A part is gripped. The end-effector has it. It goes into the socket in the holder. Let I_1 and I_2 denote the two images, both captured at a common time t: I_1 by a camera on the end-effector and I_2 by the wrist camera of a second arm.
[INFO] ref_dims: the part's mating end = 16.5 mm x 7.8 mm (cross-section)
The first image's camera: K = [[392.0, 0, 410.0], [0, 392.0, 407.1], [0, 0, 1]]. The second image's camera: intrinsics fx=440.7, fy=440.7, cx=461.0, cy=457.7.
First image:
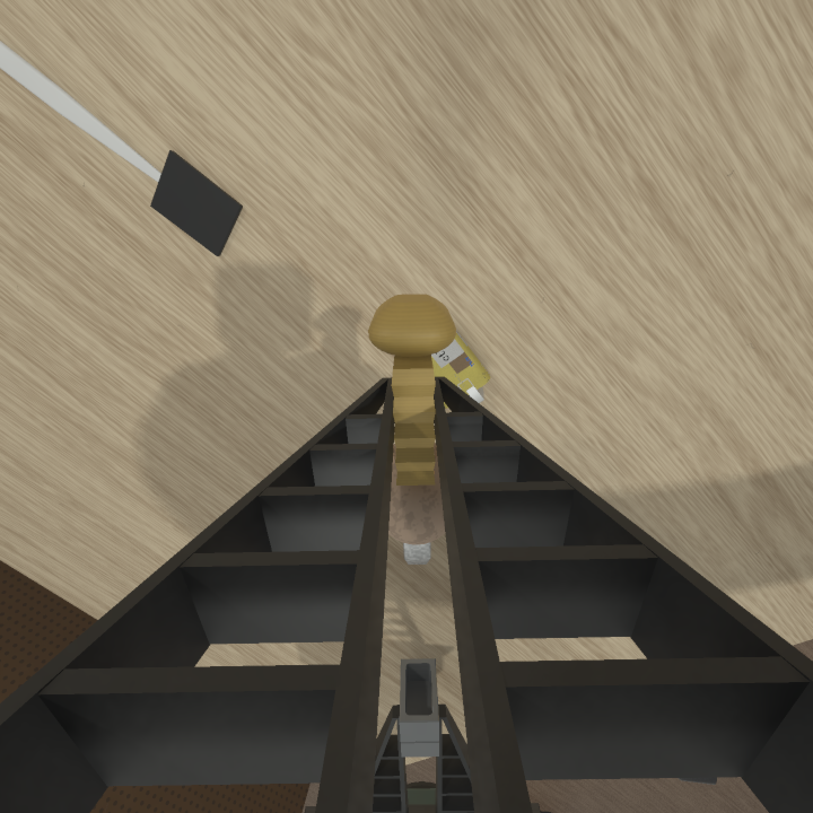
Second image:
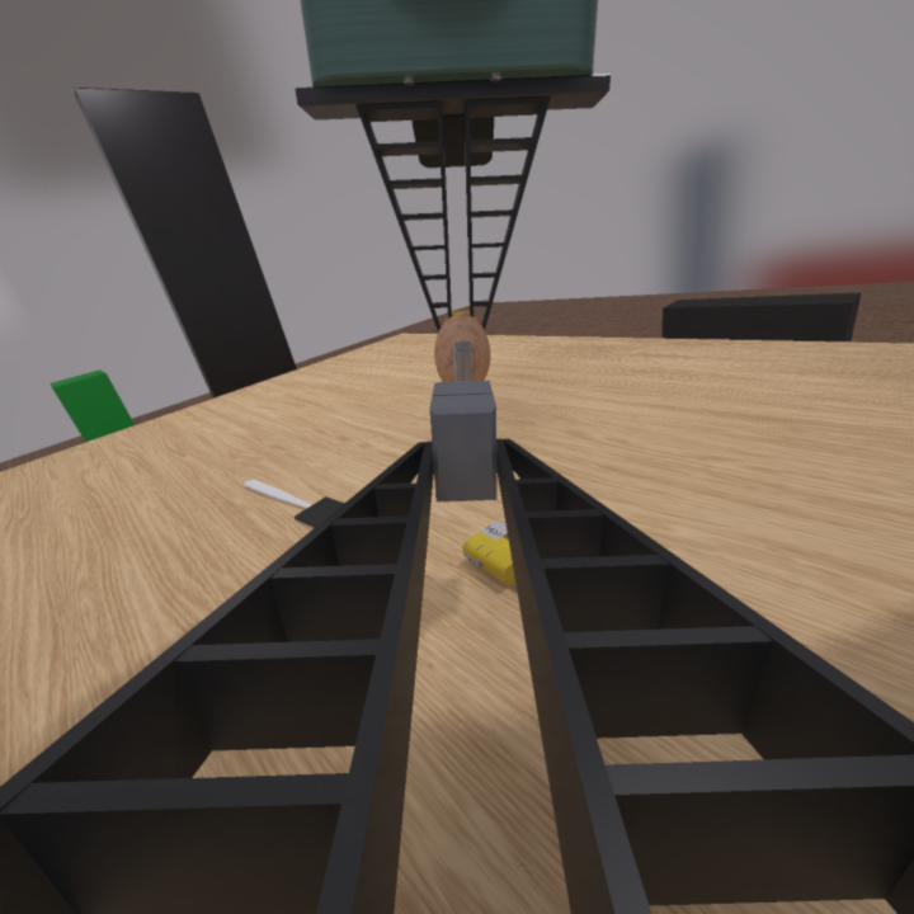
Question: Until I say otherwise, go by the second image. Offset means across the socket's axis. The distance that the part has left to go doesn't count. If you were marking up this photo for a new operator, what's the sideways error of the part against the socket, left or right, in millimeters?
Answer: Right, 1 mm
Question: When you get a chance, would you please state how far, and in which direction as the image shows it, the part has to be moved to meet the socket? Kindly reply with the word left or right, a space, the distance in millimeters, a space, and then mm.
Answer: left 1 mm
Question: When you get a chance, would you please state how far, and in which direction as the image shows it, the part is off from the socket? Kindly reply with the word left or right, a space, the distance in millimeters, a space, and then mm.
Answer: right 1 mm
